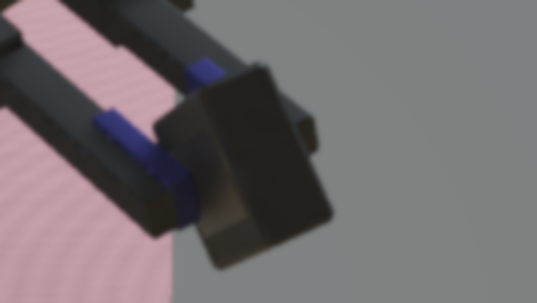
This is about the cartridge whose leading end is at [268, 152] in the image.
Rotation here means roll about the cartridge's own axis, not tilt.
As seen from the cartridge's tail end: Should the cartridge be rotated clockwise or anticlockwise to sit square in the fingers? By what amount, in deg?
clockwise, 4.6°
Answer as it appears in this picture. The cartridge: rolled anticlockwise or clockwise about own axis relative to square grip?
clockwise
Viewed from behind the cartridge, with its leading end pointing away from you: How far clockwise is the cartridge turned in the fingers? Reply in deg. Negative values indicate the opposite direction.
-4.6
